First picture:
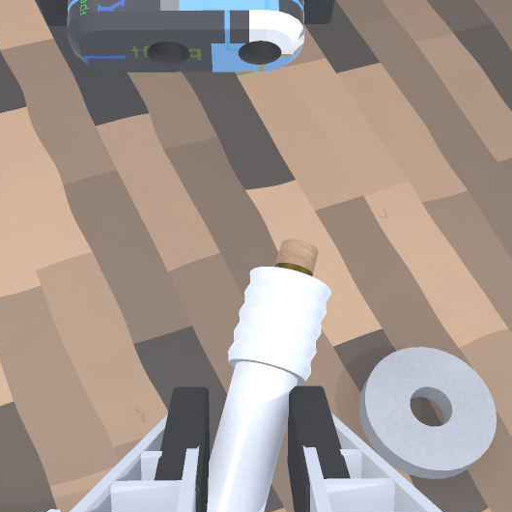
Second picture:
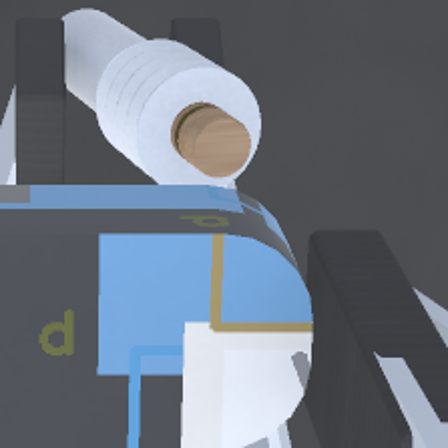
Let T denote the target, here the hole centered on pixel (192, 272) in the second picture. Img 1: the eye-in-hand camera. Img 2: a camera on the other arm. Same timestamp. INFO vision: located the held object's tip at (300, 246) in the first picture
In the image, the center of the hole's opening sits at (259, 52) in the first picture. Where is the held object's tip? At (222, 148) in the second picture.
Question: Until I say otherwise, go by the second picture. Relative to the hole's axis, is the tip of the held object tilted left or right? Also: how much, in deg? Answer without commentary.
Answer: right, 15 degrees
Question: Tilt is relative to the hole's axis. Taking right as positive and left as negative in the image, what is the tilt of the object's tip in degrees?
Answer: 15°
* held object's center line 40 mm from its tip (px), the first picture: (244, 456)
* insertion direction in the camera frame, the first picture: [-0.01, -0.97, 0.23]
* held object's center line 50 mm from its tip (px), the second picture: (87, 52)
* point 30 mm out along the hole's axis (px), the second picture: (167, 177)
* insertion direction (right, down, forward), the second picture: [0.00, 0.31, -0.95]
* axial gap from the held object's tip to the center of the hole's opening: 39.7 mm
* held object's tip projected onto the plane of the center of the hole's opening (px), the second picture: (267, 268)
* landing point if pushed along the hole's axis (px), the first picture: (295, 53)
